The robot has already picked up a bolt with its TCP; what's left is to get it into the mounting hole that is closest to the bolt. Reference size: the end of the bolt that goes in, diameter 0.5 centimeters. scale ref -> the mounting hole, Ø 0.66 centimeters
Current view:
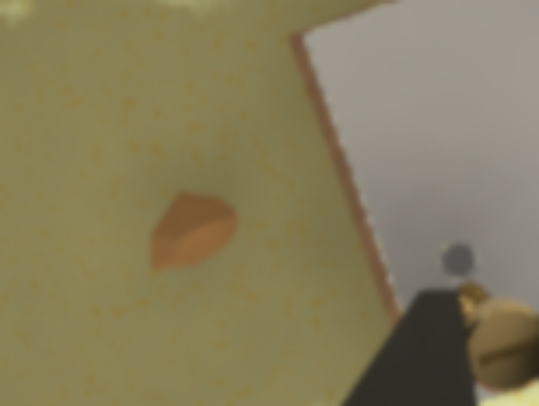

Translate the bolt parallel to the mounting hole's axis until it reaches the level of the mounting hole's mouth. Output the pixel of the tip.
(451, 261)

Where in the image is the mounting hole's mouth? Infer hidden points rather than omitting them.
(459, 261)

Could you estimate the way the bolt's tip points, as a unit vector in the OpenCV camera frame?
[0.07, -0.05, 1.00]

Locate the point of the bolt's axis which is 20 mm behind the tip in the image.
(487, 322)

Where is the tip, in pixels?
(469, 297)

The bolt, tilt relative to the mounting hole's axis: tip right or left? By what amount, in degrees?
1° left

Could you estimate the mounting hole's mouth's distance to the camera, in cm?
15.8 cm

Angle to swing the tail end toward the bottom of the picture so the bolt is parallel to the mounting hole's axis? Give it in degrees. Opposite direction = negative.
2

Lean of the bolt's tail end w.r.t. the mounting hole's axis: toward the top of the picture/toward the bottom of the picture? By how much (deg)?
2° up

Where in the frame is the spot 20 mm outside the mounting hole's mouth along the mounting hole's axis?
(469, 278)

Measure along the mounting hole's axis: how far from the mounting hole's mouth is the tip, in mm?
Unclear from nearly end-on: probably 24 to 41 mm. A look from the side would settle it.

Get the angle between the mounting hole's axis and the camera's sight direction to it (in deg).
9

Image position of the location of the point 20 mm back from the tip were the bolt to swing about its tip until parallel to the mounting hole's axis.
(484, 328)
